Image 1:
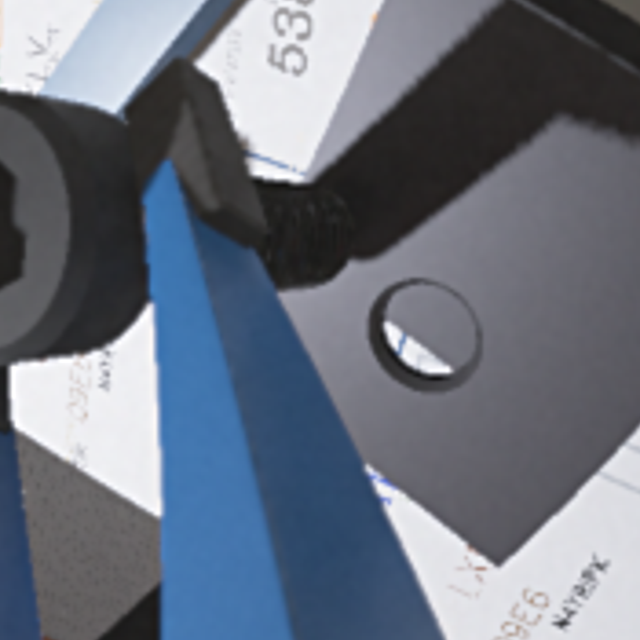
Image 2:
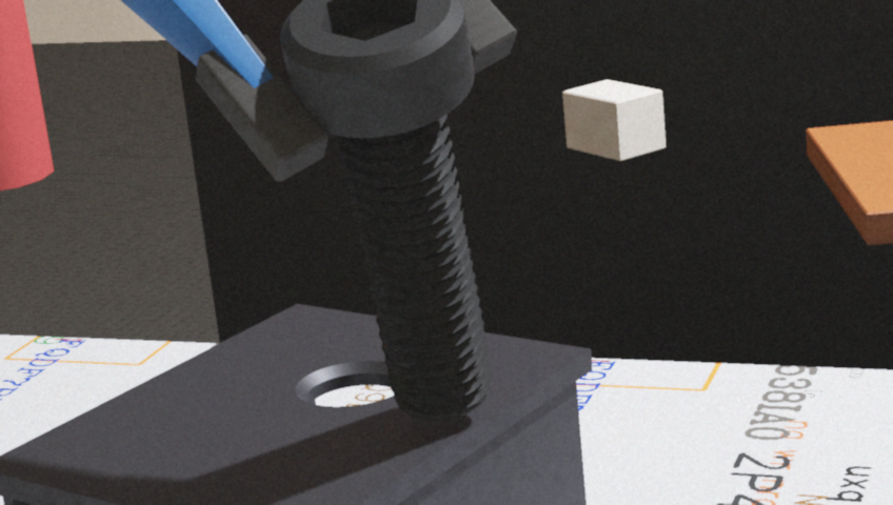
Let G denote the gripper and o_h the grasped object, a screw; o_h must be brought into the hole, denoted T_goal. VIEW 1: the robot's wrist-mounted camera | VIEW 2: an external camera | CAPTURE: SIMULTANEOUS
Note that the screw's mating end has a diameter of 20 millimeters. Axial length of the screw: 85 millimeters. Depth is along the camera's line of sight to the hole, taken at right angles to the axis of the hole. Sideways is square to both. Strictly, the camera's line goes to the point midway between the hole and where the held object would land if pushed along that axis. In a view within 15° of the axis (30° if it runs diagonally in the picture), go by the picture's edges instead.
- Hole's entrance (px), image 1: [424, 337]
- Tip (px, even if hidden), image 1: [309, 236]
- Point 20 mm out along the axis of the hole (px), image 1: [385, 386]
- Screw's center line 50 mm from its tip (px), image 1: [159, 232]
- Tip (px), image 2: [442, 388]
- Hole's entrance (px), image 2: [353, 383]
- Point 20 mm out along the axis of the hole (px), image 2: [342, 292]
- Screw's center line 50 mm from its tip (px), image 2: [402, 181]
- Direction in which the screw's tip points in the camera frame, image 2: [0.14, 0.78, 0.61]
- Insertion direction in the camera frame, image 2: [0.10, 0.95, 0.30]
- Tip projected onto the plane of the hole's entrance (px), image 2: [446, 416]
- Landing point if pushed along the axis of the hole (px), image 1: [323, 226]

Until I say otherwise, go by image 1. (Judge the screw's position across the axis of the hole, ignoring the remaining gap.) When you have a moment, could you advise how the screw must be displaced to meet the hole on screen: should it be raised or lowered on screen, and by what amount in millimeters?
Lowered, 29.3 mm

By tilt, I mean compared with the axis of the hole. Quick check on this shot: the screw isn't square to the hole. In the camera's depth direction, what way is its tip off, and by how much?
Away from the camera, 16°

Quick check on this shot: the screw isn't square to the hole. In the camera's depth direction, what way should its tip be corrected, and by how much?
Toward the camera, 16°

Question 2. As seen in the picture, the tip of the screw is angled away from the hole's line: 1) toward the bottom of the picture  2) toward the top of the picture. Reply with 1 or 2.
1

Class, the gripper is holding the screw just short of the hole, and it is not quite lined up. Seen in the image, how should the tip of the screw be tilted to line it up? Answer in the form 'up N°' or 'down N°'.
up 13°

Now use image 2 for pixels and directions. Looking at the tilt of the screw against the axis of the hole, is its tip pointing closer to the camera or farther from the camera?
Farther

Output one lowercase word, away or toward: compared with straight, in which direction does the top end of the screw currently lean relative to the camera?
toward
